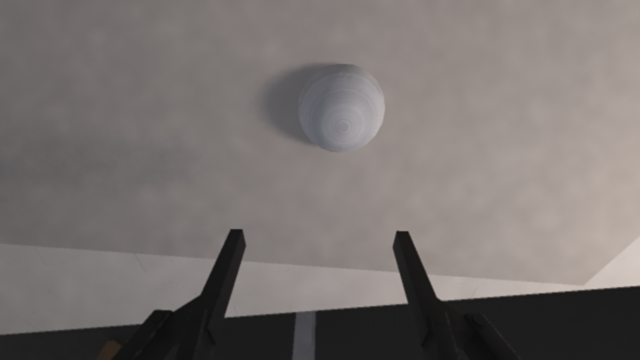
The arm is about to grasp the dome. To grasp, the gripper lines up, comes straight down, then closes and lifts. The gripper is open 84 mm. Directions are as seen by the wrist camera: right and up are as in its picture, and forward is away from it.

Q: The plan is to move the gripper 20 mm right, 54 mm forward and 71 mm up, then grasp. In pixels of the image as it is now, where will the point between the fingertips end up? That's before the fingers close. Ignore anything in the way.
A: [346, 130]

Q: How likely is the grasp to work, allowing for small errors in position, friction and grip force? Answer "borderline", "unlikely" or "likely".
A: likely

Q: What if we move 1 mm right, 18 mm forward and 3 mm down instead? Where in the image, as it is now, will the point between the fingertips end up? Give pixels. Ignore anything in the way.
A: [321, 237]

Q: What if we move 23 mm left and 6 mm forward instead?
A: [279, 236]
